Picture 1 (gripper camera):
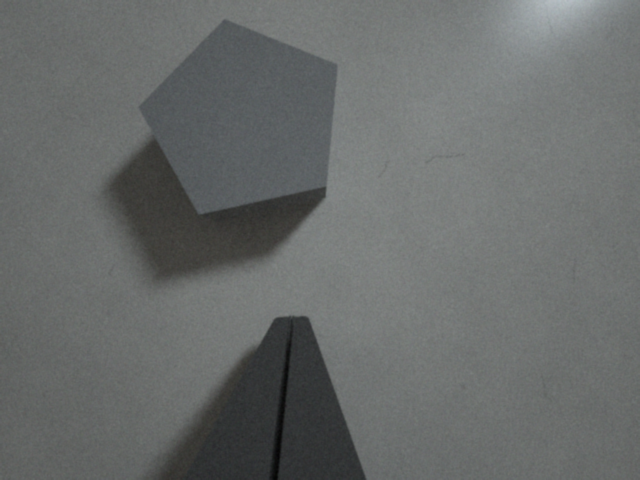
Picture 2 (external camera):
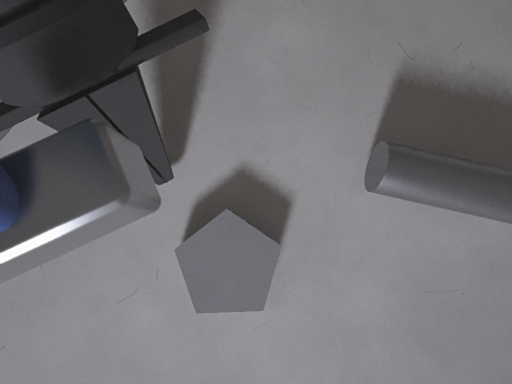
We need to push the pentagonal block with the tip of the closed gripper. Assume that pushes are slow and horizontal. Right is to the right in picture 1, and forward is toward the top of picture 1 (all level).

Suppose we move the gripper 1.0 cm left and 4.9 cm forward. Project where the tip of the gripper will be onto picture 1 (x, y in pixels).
(265, 182)

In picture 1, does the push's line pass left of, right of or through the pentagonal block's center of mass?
Through it

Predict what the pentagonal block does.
It slides along with almost no turn.
